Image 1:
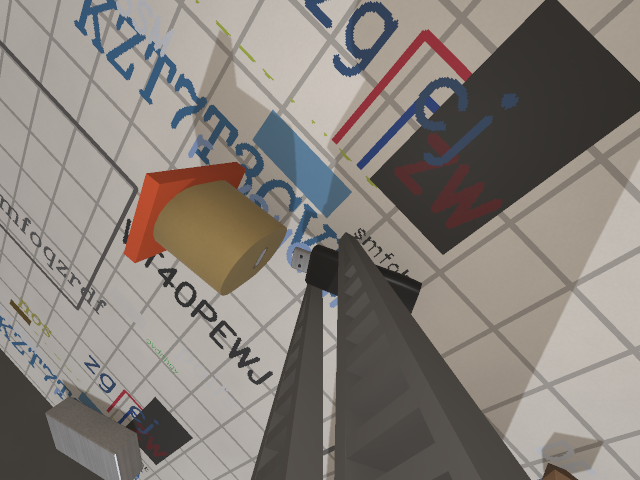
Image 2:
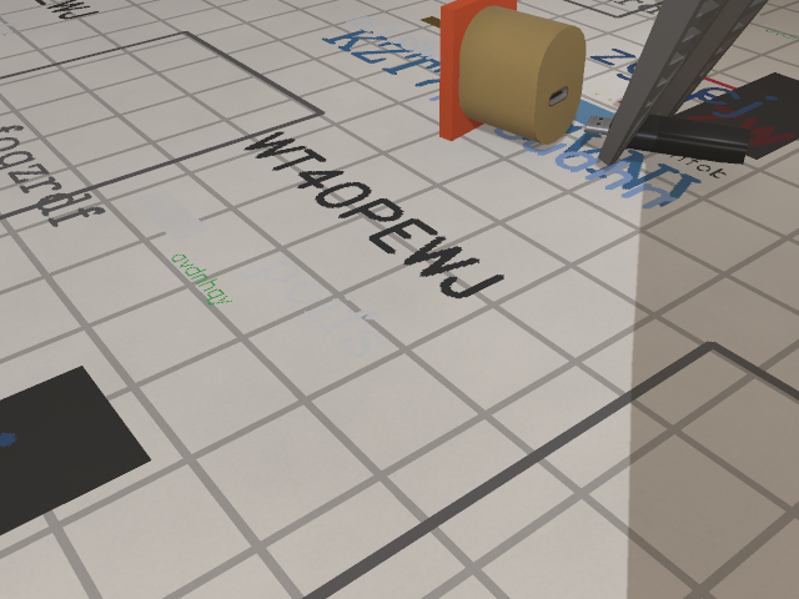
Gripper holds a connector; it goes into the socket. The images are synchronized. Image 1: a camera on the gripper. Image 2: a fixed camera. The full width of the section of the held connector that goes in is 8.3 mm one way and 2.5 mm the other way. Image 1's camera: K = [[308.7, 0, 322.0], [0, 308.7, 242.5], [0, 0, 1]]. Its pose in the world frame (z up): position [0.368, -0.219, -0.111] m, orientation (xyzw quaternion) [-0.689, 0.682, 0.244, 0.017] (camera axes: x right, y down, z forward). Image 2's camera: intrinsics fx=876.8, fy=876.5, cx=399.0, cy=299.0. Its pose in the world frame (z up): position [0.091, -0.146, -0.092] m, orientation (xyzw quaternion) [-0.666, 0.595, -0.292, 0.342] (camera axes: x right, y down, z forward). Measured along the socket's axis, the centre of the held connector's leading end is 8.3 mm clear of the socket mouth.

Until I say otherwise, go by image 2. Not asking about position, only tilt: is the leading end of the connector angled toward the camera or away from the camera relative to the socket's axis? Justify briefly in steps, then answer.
If it were straight, the connector would be seen about 63° from end-on
It's seen about 81° from end-on
Its tail end leans 81 - 63 = 18° away from the camera, so its leading end points toward the camera
Answer: toward
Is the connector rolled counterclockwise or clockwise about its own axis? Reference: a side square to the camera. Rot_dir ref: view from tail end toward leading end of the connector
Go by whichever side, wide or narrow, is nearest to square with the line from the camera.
counterclockwise
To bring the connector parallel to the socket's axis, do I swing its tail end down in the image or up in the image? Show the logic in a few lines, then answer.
Leading end at (587, 123)
30 mm back along its center line: (695, 139)
If it were straight, that would be at (683, 154)
The difference has a component of 18.6 px up in the image
At about 3.78 px/mm, that's 18.6 / 3.78 = 4.9 mm
Its tail end leans asin(4.9 / 30) = 9° that way, so its leading end points down in the image
Answer: down
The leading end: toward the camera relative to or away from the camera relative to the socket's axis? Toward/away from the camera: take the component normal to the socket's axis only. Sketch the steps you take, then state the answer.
Image 2: leading end at (587, 123), socket at (558, 96)
Image 1: leading end at (293, 256), socket at (260, 258)
Let g be the gap along the axis, d the offset away from image 2's camera, and s the offset downward in image 2
s ≈ 4.7 mm
In image 2 it looks 10.6 mm out along the axis: 0.87 g + 0.48 d = 10.6
In image 1 it looks -7.7 mm across the axis (down is positive): -0.99 d - 0.17 s = -7.7
Solving: g = 8.3 mm, d = 7.0 mm
Answer: away
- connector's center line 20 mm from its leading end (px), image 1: (345, 276)
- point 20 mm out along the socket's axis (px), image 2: (619, 115)
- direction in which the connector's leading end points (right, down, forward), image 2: [-0.92, -0.21, 0.32]
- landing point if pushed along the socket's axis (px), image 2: (563, 115)
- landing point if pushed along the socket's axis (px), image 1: (275, 242)
